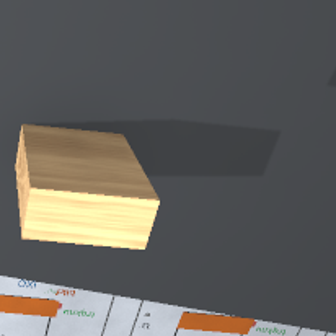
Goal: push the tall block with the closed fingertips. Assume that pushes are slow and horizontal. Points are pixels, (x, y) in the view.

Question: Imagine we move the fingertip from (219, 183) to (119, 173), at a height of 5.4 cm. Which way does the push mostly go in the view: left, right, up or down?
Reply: left

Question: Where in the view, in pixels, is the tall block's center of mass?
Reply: (77, 181)

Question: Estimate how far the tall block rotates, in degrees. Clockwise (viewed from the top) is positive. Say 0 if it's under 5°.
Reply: -10
